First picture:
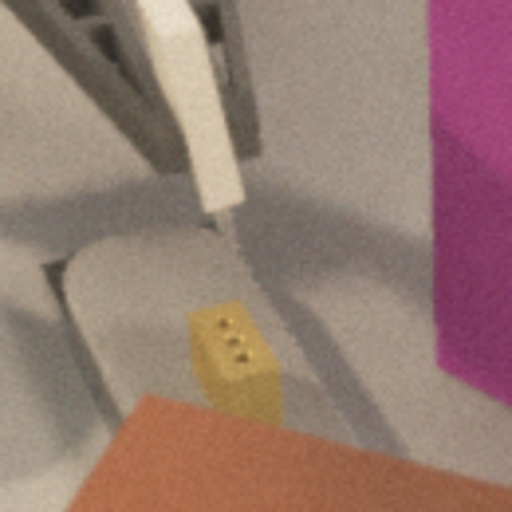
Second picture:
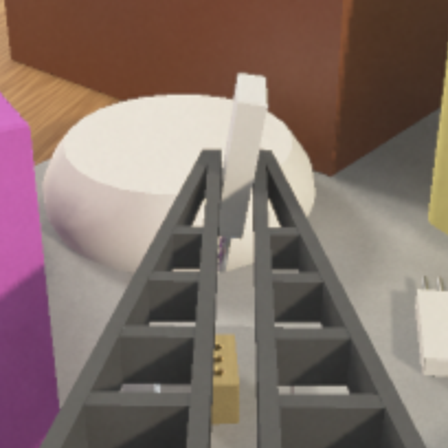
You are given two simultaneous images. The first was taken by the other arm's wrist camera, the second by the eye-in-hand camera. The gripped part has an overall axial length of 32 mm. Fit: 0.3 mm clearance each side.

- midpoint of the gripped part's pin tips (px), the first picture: (225, 233)
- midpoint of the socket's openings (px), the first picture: (232, 339)
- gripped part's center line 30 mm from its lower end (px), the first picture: (170, 20)
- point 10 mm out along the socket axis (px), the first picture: (227, 273)
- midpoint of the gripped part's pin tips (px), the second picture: (222, 258)
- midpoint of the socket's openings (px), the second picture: (217, 358)
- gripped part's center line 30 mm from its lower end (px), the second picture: (250, 98)
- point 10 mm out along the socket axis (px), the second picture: (217, 312)
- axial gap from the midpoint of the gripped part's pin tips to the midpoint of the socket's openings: 18.6 mm
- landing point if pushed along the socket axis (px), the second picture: (222, 345)
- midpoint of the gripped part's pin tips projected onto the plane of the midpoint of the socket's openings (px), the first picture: (235, 359)

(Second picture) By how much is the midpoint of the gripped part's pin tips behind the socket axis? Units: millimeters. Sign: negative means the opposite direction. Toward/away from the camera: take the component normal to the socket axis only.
+3.7

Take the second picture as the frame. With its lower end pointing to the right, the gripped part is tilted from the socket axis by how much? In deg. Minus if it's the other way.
-9

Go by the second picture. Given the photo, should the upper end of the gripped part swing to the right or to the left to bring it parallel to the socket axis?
left

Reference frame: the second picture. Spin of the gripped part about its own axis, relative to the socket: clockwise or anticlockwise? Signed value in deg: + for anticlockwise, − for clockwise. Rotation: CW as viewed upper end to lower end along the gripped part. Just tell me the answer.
-4
